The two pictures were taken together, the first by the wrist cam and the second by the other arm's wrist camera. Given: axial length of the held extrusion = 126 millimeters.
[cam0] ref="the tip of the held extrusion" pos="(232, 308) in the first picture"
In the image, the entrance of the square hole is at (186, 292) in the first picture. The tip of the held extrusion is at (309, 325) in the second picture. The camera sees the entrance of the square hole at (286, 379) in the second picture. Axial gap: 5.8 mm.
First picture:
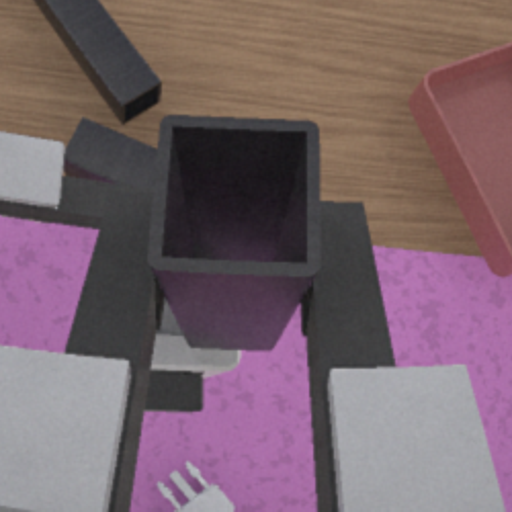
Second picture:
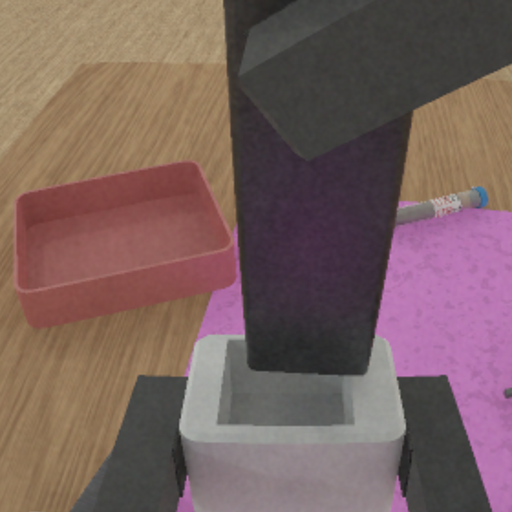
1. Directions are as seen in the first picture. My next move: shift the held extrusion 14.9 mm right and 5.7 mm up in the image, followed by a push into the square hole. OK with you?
Not yet. That move goes the wrong way. Swing the held extrusion's tail end 15.9° right, pivoting on its leading end. Twist it 3.3° counterclockwise, as seen from its tail end. Move the held extrusion 14.9 mm left and 5.7 mm up in the image. Then push it straight in.

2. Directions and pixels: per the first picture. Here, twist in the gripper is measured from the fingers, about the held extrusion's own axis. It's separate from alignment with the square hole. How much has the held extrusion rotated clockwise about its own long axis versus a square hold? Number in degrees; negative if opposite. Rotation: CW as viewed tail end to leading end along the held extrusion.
0.0
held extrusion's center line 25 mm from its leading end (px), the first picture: (232, 295)
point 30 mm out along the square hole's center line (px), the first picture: (208, 274)
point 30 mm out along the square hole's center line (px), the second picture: (285, 278)
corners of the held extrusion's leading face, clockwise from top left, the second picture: (257, 278), (366, 283), (368, 376), (246, 370)
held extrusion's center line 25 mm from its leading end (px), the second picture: (313, 260)
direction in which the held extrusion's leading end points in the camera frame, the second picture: [-0.01, 0.72, 0.69]
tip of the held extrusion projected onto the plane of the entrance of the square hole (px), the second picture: (309, 342)
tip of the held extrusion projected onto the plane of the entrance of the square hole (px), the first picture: (227, 310)
